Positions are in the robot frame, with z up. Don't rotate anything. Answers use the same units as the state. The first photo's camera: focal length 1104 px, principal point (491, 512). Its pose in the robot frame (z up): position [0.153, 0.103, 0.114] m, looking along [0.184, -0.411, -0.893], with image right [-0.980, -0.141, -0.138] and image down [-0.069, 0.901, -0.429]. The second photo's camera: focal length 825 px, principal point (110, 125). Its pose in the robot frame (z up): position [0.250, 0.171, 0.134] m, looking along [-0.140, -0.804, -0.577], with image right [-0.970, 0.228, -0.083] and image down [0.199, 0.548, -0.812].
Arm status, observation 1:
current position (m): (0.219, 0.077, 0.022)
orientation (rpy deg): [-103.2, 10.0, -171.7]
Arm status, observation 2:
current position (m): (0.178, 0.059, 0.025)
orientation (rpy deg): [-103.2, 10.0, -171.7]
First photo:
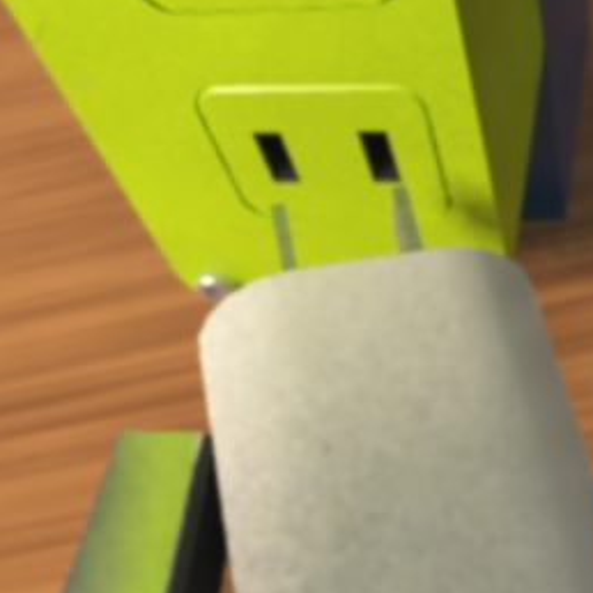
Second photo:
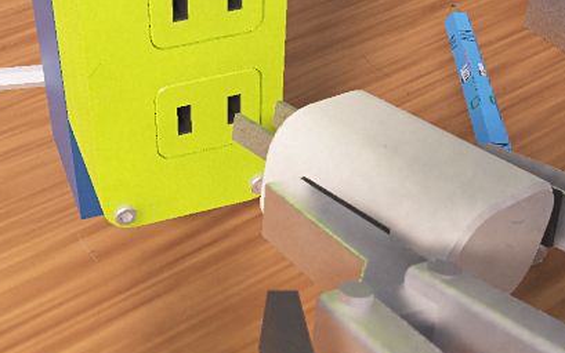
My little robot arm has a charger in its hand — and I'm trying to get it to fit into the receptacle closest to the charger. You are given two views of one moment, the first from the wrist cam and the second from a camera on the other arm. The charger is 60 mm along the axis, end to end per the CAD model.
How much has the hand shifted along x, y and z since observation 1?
(-0.041, -0.018, 0.003)
